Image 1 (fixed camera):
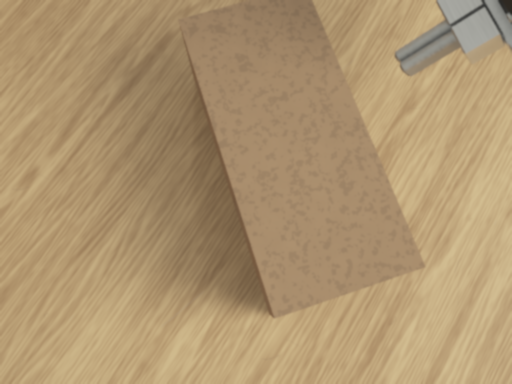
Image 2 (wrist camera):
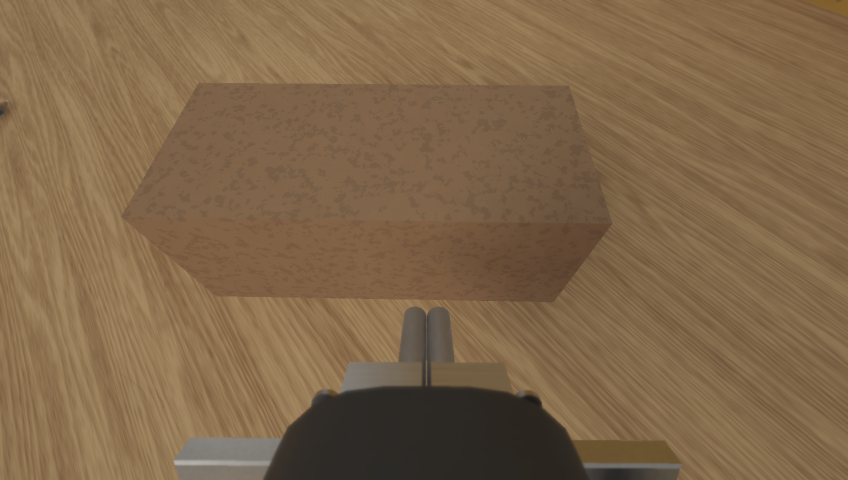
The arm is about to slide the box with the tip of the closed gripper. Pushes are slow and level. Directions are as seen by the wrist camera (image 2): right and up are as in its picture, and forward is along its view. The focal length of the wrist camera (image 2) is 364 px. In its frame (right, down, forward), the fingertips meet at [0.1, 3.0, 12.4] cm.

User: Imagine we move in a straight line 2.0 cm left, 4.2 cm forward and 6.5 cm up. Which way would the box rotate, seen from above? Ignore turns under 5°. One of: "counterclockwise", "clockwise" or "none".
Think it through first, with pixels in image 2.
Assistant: The push goes from [426, 327] to [381, 161].
In image 2, it goes mostly up.
The center of mass is at [383, 196]. Projected to the push's height, it's at [376, 154].
The push's line passes through the center of mass.
Pushing up, through the center of mass, slides it with almost no turn.
Answer: none

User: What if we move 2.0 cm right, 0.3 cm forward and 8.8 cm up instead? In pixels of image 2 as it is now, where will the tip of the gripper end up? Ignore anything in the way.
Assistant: [484, 73]

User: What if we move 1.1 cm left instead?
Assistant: [392, 327]

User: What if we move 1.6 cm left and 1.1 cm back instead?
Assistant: [374, 336]

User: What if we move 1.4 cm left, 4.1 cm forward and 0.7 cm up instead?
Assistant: [395, 289]
